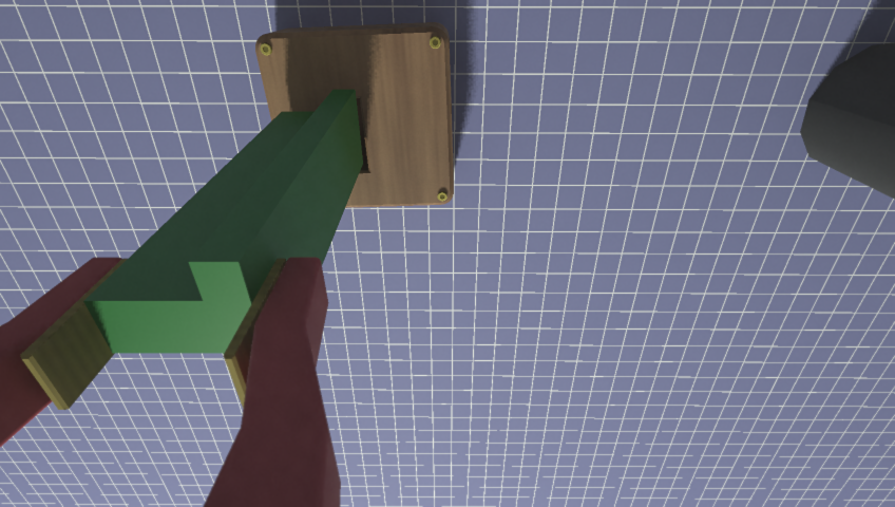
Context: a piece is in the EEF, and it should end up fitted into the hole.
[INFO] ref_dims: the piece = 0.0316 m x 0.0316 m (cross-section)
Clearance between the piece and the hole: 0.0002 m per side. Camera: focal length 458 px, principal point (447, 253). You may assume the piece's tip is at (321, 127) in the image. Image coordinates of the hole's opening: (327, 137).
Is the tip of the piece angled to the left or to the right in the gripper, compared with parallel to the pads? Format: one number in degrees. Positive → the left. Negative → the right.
0
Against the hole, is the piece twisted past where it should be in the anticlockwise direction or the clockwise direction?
clockwise
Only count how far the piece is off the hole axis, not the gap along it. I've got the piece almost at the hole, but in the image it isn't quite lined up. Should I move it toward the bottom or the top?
bottom
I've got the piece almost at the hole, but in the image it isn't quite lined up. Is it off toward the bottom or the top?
top
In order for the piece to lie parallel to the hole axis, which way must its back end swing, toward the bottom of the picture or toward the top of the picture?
up
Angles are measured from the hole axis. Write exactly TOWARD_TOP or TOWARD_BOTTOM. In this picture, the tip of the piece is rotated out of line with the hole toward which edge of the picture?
TOWARD_TOP
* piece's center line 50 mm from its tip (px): (287, 176)
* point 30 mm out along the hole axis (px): (309, 160)
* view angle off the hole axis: 22°
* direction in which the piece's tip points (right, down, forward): [0.00, -0.55, 0.84]
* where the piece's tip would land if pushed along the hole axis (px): (325, 124)
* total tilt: 3°
